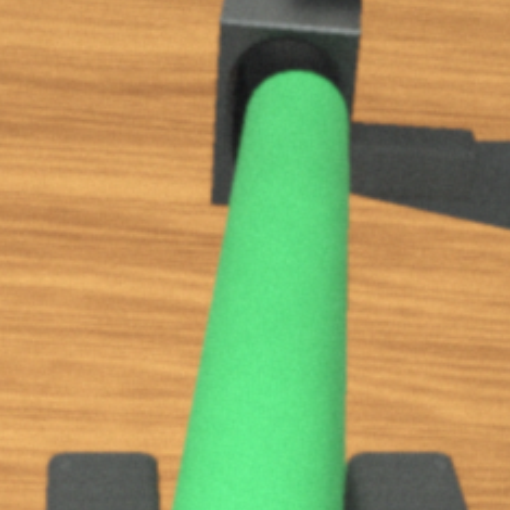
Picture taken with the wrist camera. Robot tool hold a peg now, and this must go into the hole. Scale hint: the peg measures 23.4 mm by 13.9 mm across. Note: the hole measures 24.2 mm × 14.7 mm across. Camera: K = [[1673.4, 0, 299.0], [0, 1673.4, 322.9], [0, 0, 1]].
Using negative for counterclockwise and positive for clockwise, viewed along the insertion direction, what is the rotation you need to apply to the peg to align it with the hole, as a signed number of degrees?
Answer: +6.5°
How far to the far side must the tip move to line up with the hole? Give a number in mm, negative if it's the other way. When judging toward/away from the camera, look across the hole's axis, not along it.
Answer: -0.1
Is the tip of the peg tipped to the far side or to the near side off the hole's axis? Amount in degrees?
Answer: 6.3° to the far side
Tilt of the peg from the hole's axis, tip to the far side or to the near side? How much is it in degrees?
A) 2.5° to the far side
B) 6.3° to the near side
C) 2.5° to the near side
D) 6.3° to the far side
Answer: D
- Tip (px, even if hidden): (298, 150)
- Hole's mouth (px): (283, 121)
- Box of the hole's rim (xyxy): [230, 43, 337, 196]
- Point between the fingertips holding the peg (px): (250, 495)
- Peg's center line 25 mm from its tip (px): (292, 217)
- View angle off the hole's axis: 25.0°
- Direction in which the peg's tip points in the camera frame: [0.03, -0.43, 0.90]
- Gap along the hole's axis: 8.4 mm
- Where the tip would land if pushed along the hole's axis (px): (301, 124)
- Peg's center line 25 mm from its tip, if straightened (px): (290, 236)
